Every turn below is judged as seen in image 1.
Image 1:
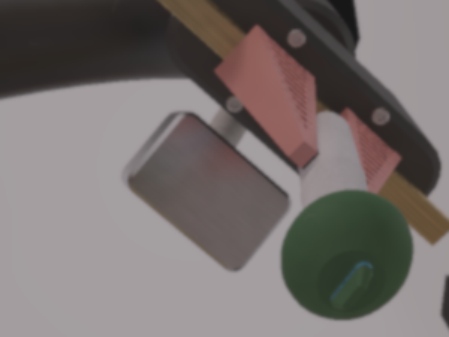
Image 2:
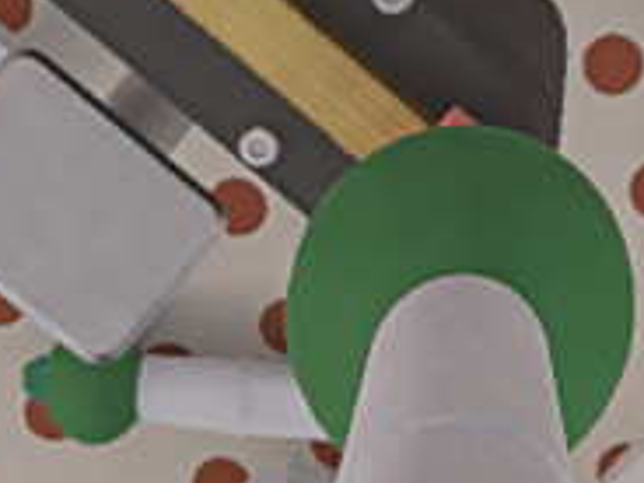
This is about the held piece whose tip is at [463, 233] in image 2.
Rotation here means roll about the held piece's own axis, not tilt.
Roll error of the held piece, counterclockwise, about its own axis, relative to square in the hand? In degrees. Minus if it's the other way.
10

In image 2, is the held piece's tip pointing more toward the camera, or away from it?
Away

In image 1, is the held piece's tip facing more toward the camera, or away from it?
Toward
